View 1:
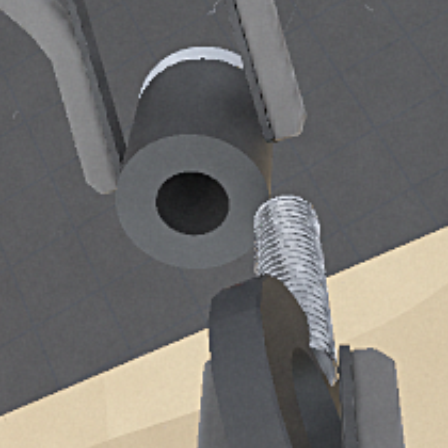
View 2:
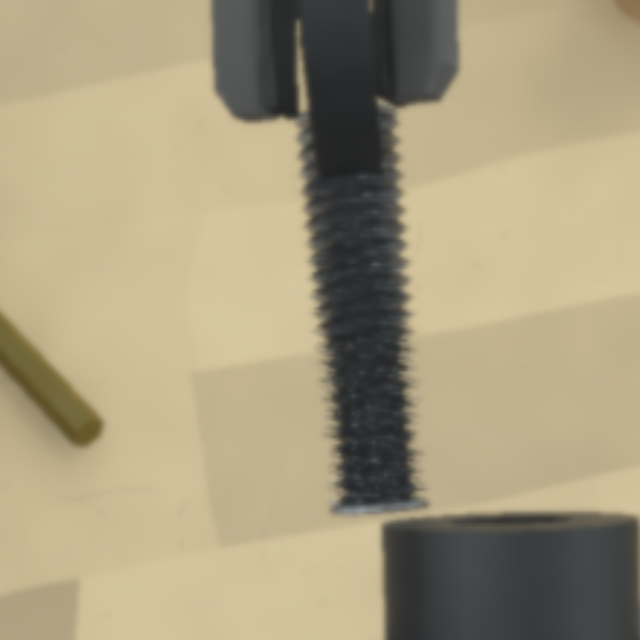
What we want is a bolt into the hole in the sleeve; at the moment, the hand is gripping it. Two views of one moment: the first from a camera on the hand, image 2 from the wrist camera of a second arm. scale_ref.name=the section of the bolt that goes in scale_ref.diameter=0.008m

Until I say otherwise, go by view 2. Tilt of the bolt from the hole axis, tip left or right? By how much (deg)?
Right, 3°
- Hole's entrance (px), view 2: (510, 520)
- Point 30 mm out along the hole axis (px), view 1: (169, 357)
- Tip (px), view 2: (379, 511)
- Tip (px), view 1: (285, 222)
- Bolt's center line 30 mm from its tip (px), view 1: (298, 377)
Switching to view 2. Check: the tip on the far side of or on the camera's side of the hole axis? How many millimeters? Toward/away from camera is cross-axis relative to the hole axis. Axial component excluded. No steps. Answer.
Far side, 6.1 mm
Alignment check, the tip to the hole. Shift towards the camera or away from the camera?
Towards
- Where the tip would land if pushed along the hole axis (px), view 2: (379, 518)
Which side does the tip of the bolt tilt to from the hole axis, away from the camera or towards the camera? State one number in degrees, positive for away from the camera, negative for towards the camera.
-1
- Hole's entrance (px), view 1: (192, 203)
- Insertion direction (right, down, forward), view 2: [0.03, 1.00, 0.08]
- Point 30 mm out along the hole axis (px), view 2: (499, 91)
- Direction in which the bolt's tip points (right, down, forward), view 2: [0.08, 0.99, 0.06]
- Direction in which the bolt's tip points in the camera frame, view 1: [-0.02, -0.55, 0.83]
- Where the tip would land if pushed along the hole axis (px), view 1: (285, 219)
